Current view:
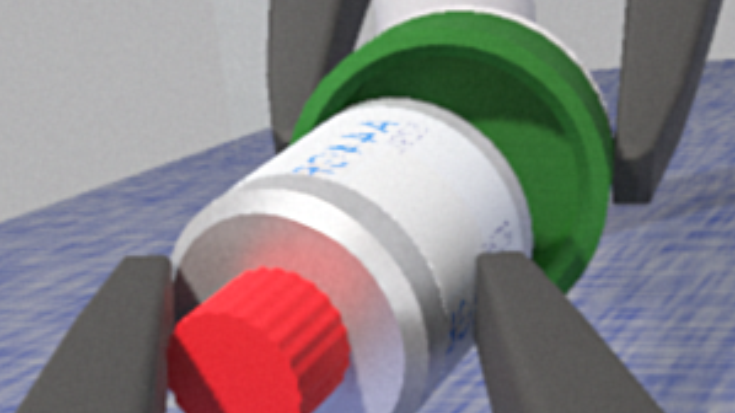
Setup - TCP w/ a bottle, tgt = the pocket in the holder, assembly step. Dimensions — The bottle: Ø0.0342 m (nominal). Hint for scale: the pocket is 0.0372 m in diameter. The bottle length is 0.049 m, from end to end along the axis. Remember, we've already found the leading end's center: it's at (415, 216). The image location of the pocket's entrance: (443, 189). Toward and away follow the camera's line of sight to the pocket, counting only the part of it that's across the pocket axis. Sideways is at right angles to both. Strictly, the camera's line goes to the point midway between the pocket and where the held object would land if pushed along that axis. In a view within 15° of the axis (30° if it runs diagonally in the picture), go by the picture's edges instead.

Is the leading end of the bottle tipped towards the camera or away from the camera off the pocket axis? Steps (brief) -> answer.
Leading end at (415, 216)
30 mm back along its center line: (313, 308)
If it were straight, that would be at (374, 283)
The difference has a component of 57.3 px away from the camera
At about 7.97 px/mm, that's 57.3 / 7.97 = 7.2 mm
Its back end leans asin(7.2 / 30) = 14° that way, so its leading end points towards the camera
=> Towards
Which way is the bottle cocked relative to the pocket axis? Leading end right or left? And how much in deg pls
Right, 9 degrees
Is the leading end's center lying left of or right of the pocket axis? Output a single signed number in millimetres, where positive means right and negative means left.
-1.3
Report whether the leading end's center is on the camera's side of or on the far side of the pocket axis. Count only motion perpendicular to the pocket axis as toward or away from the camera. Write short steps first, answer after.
Leading end at (415, 216), pocket at (443, 189)
Gap along the axis ≈ 11.8 mm
Pushed straight in, it lands at (429, 194)
Its miss has a component of 11.8 px away from the camera
Scale that way ≈ 6.8 px/mm
Offset = 11.8 / 6.8 = 1.7 mm
=> Far side
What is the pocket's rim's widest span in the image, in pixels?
264 px
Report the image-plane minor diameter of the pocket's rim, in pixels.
251 px
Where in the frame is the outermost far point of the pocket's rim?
(380, 294)
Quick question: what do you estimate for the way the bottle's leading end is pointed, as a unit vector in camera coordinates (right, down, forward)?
[0.47, -0.36, 0.81]
